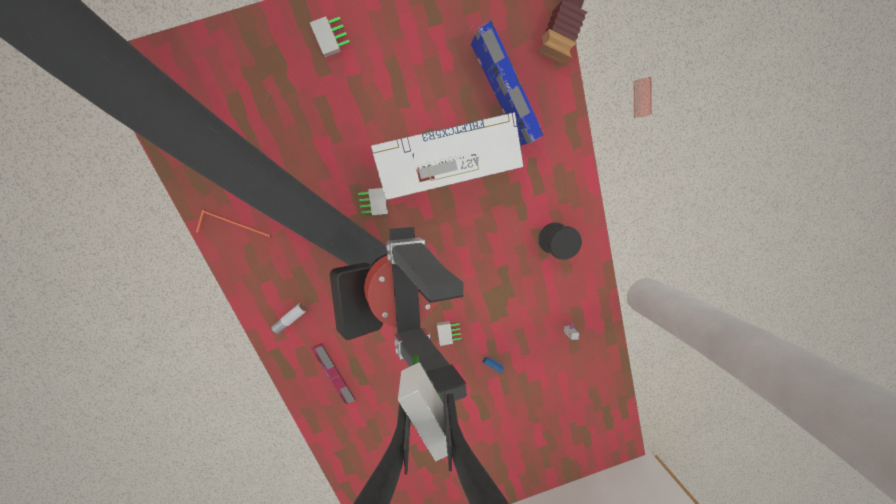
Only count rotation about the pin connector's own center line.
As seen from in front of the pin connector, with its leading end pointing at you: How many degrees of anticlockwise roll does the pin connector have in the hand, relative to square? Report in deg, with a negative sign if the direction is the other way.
-26
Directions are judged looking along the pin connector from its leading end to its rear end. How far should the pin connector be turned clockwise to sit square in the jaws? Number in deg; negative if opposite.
-26
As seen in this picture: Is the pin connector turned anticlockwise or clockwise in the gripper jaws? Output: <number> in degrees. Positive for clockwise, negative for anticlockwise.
-26
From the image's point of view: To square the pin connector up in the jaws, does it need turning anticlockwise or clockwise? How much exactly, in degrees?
clockwise, 26°
